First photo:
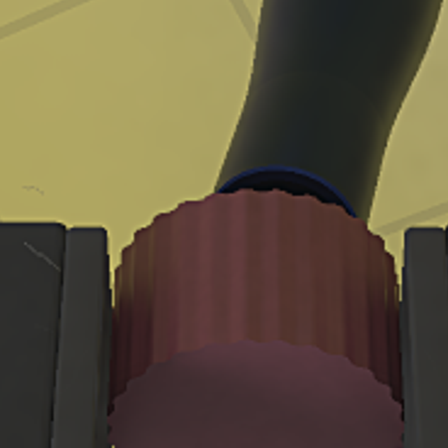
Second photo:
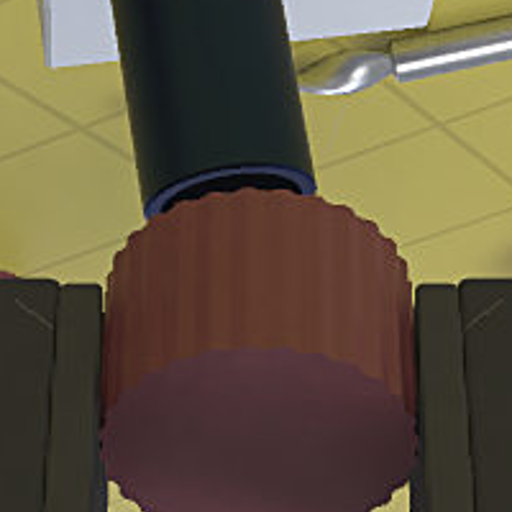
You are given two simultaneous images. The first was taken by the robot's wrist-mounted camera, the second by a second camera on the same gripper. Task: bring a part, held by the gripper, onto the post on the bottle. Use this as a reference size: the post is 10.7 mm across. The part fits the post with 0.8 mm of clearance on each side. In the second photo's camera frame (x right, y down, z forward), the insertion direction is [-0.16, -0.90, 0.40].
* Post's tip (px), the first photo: [281, 238]
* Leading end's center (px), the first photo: [256, 284]
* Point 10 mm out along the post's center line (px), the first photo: [257, 318]
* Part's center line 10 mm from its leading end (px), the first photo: [256, 411]
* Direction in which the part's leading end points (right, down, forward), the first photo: [0.00, -0.73, 0.68]
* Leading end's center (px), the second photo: [258, 292]
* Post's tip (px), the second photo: [230, 204]
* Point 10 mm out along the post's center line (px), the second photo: [256, 357]
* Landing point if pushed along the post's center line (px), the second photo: [243, 202]
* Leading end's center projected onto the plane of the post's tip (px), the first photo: [270, 238]
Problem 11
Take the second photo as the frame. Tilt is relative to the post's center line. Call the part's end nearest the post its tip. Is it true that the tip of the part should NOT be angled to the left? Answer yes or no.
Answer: no
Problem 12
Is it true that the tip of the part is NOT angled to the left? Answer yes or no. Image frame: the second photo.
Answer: yes
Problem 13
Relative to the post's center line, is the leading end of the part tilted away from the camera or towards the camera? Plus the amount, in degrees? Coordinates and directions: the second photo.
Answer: Away, 20 degrees
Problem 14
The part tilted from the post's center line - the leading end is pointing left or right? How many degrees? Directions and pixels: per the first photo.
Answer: Left, 13 degrees
